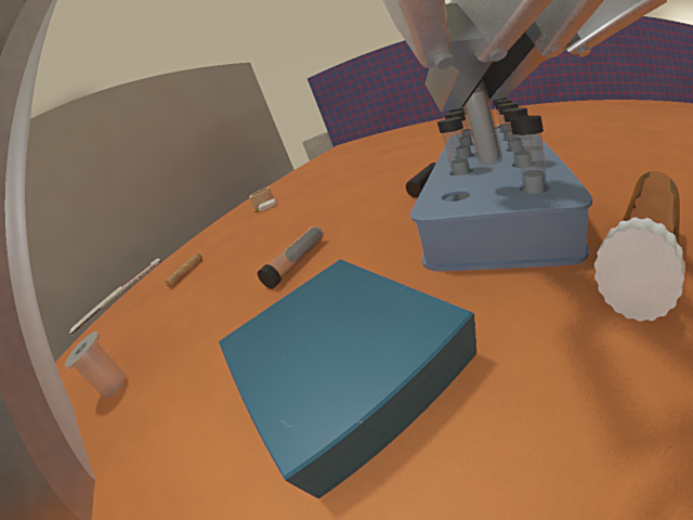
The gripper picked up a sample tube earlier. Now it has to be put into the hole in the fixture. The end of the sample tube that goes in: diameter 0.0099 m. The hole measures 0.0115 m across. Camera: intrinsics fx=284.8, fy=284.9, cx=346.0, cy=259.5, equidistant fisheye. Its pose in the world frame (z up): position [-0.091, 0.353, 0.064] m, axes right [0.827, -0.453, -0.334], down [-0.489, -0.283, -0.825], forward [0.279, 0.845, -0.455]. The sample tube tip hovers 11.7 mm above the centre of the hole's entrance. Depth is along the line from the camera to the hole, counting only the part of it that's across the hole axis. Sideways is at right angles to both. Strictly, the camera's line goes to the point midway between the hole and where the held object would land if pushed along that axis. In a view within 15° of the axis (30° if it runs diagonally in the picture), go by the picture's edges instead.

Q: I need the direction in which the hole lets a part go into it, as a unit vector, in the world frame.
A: [0.00, 0.00, -1.00]
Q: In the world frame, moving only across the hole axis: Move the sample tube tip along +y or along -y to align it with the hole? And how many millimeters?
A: 12.9 mm +y
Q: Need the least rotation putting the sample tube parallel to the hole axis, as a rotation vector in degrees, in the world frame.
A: [1, 2, 0]
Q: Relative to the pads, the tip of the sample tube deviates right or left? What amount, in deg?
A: 2° right
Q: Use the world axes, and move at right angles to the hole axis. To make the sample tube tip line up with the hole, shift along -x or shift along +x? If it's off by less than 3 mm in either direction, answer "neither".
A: -x
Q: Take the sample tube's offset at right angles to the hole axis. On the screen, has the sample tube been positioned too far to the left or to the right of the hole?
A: It has been positioned too far to the right.
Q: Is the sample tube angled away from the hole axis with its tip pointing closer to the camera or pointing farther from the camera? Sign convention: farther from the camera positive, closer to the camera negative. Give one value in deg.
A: 1
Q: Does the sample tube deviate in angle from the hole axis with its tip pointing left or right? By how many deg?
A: 2° right
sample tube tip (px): [490, 161]
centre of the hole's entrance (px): [456, 195]
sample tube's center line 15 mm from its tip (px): [481, 122]
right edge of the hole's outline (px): [470, 193]
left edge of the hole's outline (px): [442, 197]
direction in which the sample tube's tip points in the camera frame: [0.36, 0.81, 0.45]
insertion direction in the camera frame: [0.33, 0.83, 0.46]
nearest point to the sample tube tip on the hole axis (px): [450, 167]
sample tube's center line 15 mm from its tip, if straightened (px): [482, 122]
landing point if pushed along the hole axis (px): [495, 190]
